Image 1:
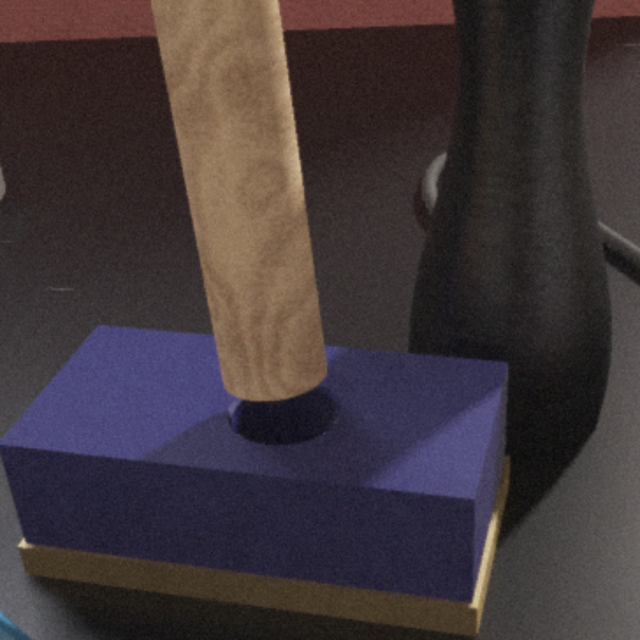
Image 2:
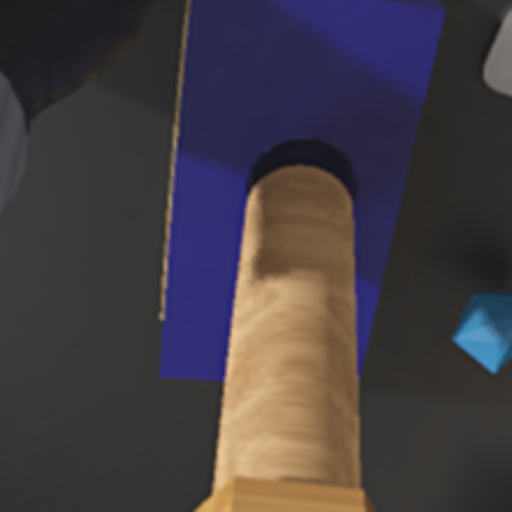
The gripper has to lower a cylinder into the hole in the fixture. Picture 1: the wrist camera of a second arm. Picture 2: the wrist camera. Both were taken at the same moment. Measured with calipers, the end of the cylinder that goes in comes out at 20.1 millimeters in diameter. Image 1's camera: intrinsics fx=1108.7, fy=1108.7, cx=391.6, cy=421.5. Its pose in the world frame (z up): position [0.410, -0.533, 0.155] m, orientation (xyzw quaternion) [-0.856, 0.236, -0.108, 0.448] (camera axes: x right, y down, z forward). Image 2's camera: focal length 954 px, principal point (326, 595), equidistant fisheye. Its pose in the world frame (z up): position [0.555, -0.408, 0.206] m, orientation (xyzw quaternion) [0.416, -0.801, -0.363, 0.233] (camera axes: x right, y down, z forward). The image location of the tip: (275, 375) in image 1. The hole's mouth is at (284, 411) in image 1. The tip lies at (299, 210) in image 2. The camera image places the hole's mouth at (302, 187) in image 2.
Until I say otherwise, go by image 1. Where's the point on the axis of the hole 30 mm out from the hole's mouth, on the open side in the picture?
(270, 274)
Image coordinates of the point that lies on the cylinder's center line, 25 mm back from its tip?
(255, 253)
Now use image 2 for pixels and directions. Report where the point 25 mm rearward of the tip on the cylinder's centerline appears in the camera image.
(296, 286)
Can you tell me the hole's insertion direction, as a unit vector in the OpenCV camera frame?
[-0.07, -0.78, 0.63]
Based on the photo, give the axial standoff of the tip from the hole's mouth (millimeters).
8
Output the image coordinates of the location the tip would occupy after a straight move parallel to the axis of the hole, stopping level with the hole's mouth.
(297, 192)
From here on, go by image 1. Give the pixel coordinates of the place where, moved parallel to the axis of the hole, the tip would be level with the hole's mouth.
(278, 409)
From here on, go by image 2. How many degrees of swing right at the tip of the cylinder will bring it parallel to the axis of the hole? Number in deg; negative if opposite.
-4.6
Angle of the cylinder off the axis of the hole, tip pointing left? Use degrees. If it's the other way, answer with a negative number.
-4.6
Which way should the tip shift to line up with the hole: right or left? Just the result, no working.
right
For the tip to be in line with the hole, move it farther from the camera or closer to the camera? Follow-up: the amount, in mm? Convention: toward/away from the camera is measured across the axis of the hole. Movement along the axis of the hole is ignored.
1 mm closer
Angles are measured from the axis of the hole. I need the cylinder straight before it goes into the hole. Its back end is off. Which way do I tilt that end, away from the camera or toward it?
Toward the camera.
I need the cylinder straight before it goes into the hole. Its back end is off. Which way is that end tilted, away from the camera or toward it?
Away from the camera.
